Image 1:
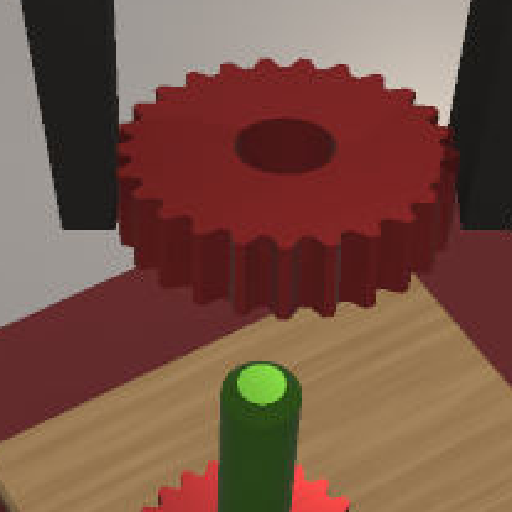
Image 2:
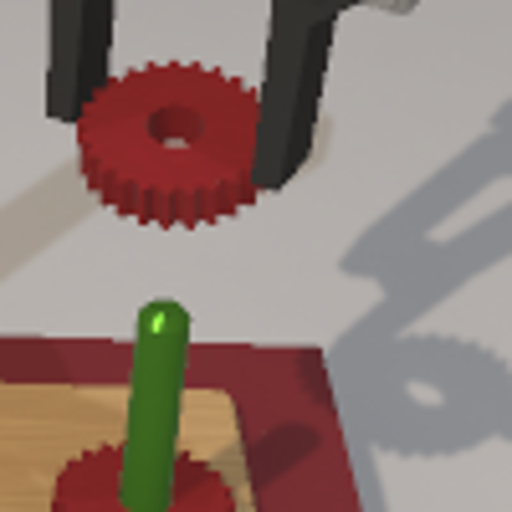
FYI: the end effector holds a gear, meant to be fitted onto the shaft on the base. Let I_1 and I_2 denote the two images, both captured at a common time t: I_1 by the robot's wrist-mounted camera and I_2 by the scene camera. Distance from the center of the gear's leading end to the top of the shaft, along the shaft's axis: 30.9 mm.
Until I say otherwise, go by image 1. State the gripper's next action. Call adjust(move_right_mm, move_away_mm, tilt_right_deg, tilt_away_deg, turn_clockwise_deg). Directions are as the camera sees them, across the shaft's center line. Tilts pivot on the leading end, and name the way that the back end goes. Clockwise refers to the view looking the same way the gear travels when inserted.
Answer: adjust(-1.1, 0.1, 2, -14, 0)
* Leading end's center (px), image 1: (283, 214)
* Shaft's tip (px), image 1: (262, 383)
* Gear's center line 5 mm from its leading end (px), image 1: (284, 174)
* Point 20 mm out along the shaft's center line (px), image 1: (268, 278)
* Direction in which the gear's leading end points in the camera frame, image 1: [0.01, 0.78, 0.63]
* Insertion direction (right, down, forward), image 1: [0.00, 0.61, 0.80]
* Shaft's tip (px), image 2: (165, 307)
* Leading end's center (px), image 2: (175, 160)
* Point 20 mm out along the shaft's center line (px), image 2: (175, 214)
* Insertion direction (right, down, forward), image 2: [-0.05, 0.91, 0.40]
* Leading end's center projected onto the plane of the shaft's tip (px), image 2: (160, 305)
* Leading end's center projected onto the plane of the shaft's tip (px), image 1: (270, 385)
